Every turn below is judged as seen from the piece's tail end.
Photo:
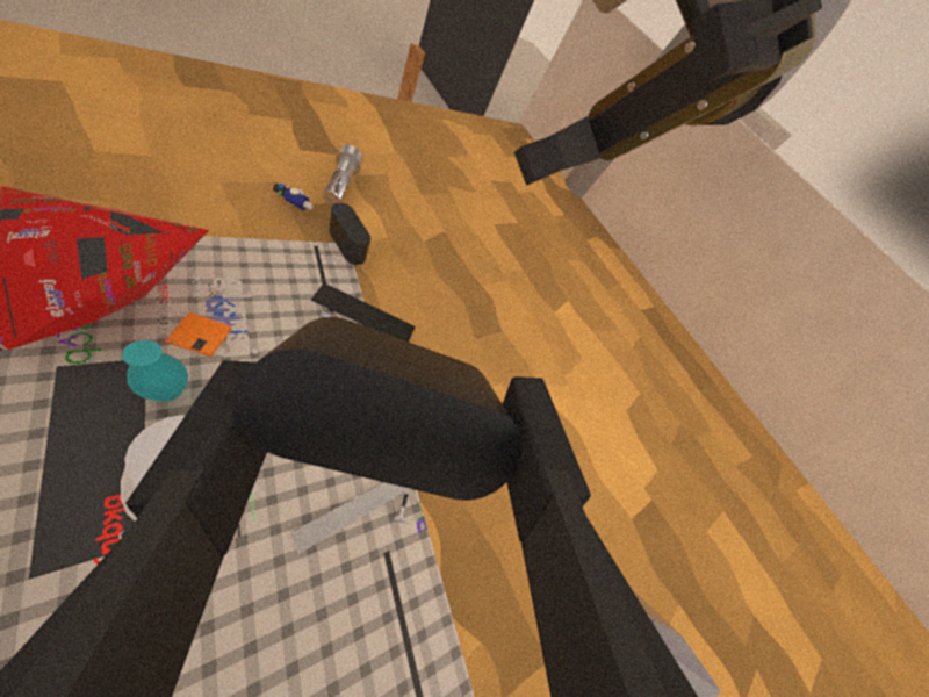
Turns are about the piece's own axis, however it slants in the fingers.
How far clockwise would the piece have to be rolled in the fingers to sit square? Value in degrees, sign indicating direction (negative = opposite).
-17
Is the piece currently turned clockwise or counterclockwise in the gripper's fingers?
clockwise
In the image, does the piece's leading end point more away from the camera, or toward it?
away
